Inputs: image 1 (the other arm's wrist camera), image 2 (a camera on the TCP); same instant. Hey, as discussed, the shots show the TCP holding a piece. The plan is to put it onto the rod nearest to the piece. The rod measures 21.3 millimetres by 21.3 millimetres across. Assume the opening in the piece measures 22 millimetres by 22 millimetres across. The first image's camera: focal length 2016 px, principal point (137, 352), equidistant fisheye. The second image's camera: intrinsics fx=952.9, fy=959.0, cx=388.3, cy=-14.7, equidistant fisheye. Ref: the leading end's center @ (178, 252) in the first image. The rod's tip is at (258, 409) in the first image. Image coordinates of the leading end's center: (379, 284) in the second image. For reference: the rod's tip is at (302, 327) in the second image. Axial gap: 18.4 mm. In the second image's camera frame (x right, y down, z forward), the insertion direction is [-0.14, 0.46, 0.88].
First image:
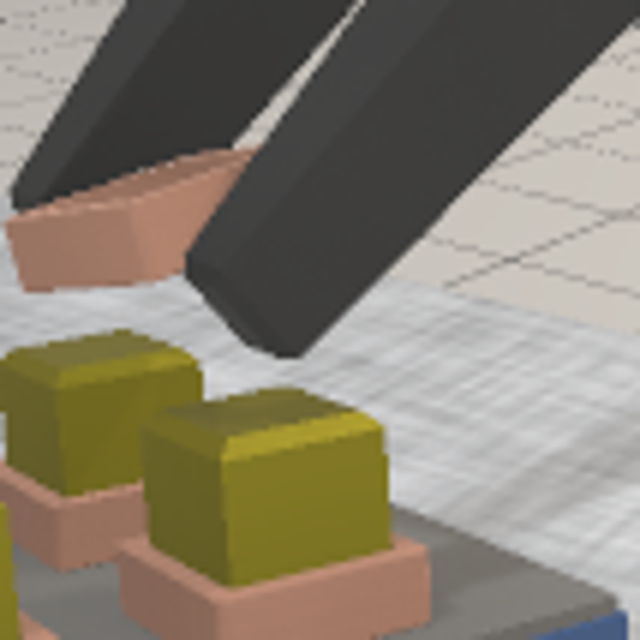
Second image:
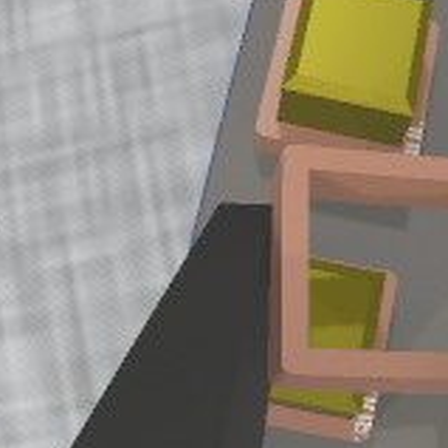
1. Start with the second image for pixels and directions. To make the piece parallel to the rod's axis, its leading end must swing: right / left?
Right

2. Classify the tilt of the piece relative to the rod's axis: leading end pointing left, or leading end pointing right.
Left

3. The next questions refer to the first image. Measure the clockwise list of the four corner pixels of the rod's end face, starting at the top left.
(159, 409), (286, 384), (360, 409), (227, 438)

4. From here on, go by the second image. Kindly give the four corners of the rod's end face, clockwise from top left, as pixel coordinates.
(255, 256), (372, 281), (351, 397), (230, 372)

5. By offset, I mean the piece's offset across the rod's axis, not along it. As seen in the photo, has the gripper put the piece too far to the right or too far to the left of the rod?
It has put it too far to the right.

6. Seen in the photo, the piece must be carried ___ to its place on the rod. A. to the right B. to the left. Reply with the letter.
B

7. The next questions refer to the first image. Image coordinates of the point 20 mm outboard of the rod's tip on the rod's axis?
(245, 240)

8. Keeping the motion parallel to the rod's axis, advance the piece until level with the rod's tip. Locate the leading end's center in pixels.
(191, 405)

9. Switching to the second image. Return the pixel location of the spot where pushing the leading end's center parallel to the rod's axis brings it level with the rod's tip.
(363, 306)

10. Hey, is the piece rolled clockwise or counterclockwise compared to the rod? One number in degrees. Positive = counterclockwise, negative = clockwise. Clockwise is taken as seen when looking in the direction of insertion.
10

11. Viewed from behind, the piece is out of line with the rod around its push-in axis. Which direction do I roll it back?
Clockwise

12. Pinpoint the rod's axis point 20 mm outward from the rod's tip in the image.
(311, 306)

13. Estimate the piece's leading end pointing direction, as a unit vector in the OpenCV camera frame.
[-0.27, 0.57, 0.78]

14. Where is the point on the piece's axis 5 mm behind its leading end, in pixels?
(390, 272)

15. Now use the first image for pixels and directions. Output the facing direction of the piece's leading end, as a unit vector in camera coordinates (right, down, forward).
[0.28, 0.95, 0.17]

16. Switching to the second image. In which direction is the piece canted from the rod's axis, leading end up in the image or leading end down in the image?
Down

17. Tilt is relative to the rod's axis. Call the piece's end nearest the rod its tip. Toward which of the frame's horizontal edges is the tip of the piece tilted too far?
Toward the bottom edge

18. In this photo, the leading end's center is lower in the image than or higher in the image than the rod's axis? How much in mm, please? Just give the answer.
Higher, 3.4 mm

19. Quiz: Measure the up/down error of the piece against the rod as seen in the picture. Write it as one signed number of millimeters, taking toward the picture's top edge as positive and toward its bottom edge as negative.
+3.4 mm

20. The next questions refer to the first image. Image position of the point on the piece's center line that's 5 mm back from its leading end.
(166, 212)

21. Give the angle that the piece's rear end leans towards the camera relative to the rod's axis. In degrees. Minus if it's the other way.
-2
